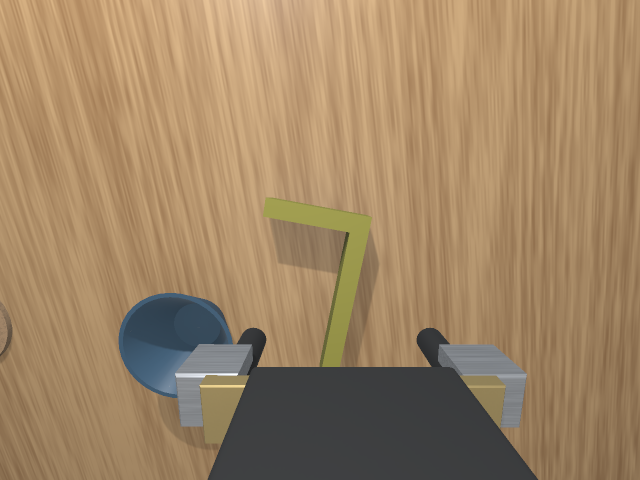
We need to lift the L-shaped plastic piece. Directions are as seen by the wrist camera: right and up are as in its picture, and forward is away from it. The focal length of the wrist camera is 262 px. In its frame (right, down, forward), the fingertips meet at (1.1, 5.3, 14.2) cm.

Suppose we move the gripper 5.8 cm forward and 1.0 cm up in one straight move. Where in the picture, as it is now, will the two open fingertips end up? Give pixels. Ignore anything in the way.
(283, 296) and (388, 296)

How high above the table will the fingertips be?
3.9 cm

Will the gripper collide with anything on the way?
No
